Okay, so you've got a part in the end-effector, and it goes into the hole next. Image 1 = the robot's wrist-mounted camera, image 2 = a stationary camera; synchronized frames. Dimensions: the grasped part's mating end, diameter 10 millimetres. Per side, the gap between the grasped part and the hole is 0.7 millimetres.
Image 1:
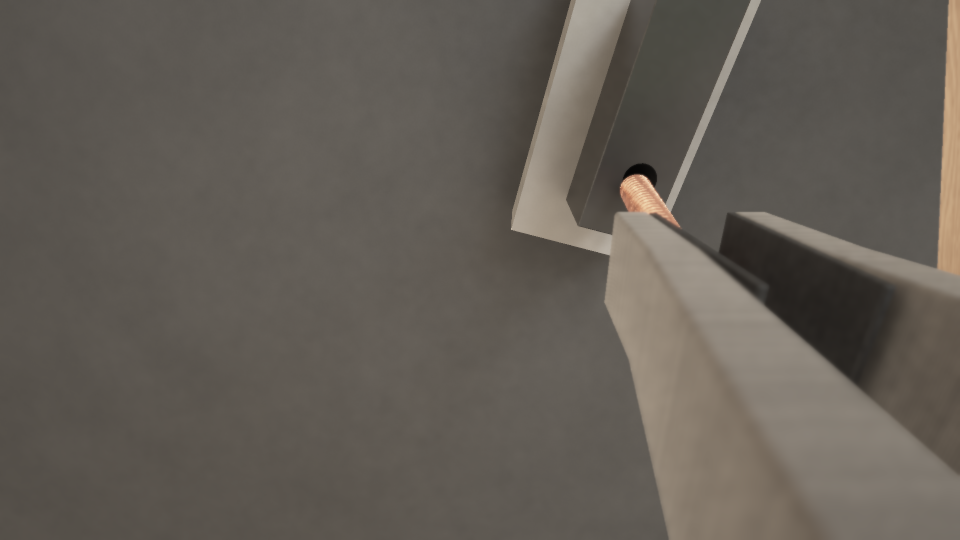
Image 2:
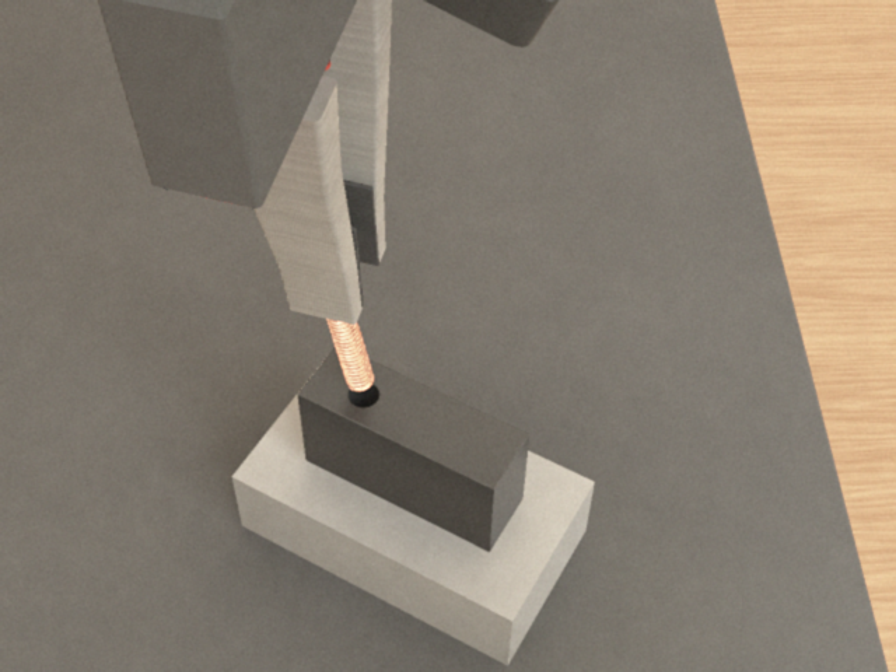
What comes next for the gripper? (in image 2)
Tilt the part's tail end 9° right and 4° to the near side, pivoting on its tip. Shift the part 1 mm right and 3 mm to the near side. Then push it straight in.
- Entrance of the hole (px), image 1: (639, 180)
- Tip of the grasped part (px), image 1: (634, 188)
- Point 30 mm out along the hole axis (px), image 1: (667, 199)
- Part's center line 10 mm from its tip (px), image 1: (641, 199)
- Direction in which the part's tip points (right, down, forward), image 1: [0.10, -0.52, 0.85]
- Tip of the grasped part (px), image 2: (360, 381)
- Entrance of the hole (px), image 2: (363, 394)
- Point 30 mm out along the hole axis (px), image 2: (360, 343)
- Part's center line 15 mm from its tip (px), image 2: (352, 353)
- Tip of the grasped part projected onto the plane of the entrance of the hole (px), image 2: (361, 388)
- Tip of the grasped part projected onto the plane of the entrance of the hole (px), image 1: (631, 185)
